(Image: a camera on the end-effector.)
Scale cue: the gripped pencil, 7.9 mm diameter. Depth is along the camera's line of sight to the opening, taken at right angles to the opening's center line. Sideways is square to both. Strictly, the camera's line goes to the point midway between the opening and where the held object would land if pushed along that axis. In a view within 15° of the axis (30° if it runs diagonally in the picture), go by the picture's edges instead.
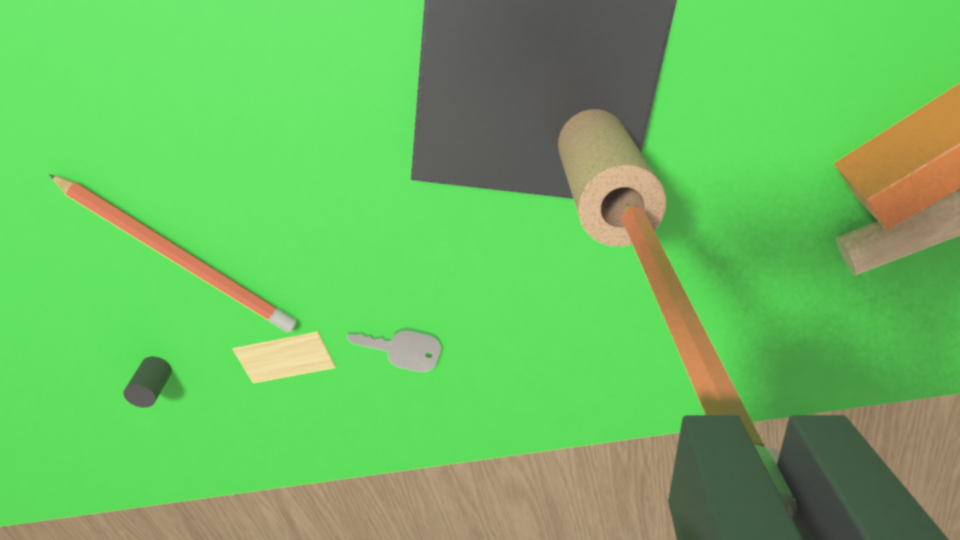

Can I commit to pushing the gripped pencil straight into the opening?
Yes. It's lined up and straight, so push it straight in.
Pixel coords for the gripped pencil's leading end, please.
(627, 205)
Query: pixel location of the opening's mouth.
(622, 207)
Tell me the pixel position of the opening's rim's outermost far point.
(630, 225)
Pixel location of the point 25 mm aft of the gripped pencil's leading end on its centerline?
(643, 238)
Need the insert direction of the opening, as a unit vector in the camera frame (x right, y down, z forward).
[0.01, -0.46, 0.89]
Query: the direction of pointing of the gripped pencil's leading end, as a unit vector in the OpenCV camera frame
[0.01, -0.46, 0.89]
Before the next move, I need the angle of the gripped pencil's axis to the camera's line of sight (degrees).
25
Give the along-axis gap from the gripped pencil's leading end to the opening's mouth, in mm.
1.1
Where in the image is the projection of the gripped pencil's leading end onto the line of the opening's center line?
(623, 208)
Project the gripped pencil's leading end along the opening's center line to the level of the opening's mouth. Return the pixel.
(627, 204)
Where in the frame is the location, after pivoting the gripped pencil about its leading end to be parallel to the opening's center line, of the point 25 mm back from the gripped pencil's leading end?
(643, 238)
